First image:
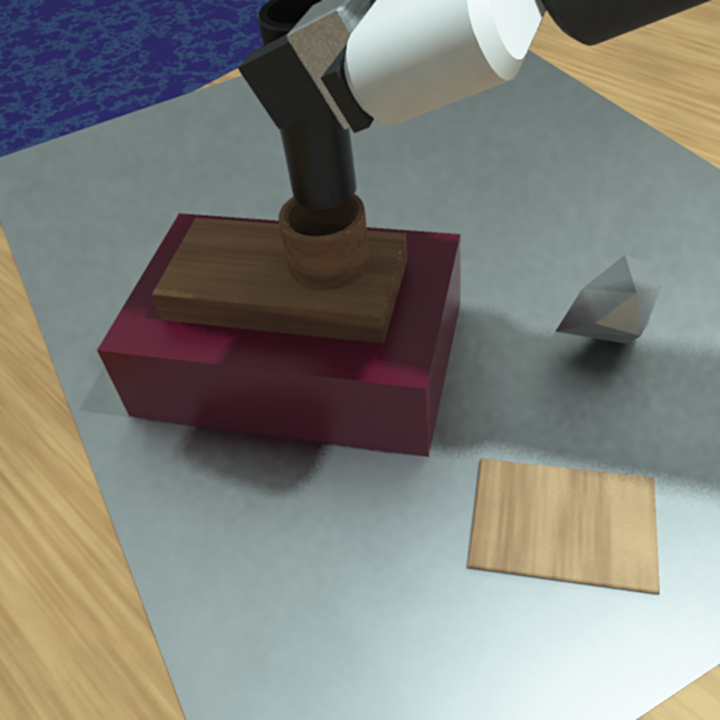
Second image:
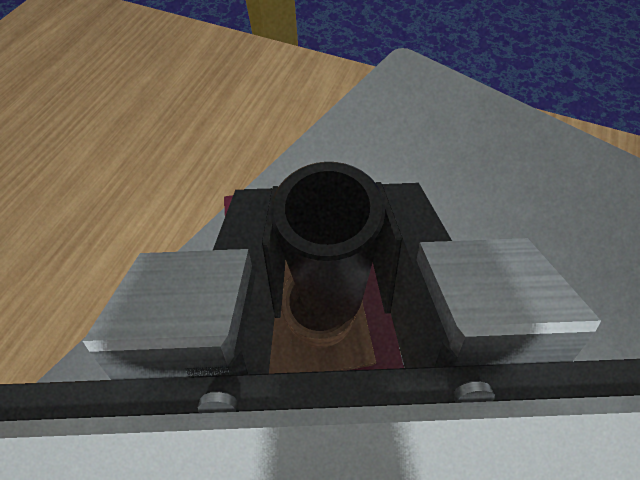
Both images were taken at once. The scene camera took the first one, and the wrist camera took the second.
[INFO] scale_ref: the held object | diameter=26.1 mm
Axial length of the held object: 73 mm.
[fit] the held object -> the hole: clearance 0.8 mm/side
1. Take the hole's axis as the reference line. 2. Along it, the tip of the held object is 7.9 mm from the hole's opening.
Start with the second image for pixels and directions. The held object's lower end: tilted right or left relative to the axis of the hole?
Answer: right
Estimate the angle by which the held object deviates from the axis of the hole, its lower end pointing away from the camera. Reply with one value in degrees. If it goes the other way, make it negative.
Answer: 0.3
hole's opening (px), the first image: [321, 212]
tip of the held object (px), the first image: [324, 188]
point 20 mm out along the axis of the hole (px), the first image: [314, 170]
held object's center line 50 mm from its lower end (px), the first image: [305, 74]
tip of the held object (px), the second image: [331, 294]
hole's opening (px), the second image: [319, 299]
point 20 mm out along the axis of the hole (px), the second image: [318, 285]
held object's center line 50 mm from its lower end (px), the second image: [329, 247]
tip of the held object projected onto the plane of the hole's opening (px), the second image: [331, 299]
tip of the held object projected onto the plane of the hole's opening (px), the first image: [326, 204]
